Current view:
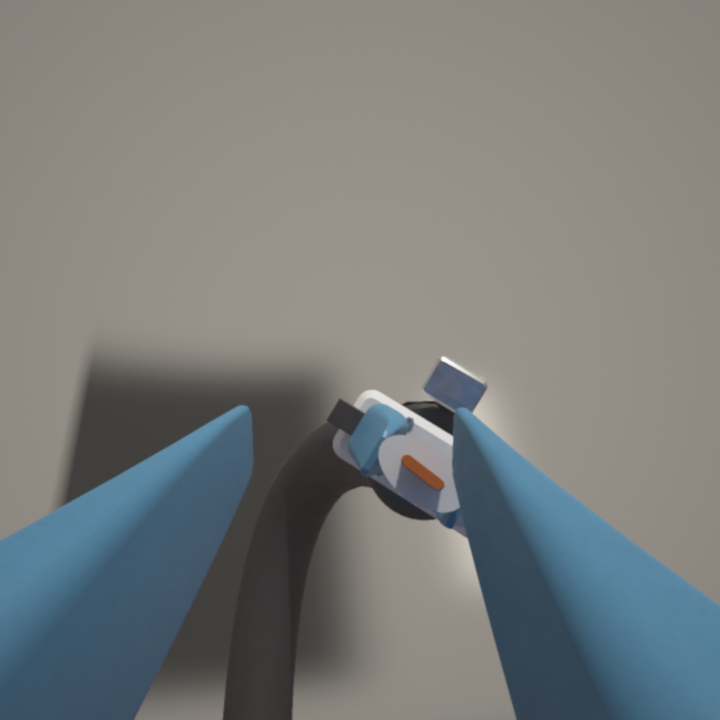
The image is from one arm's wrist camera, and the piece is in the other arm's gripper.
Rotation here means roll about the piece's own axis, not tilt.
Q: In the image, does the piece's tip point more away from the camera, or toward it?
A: toward
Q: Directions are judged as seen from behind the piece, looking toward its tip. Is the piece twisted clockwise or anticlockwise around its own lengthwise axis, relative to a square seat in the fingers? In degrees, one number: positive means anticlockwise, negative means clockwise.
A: 6
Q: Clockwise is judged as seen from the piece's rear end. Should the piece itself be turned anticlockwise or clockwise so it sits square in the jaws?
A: clockwise
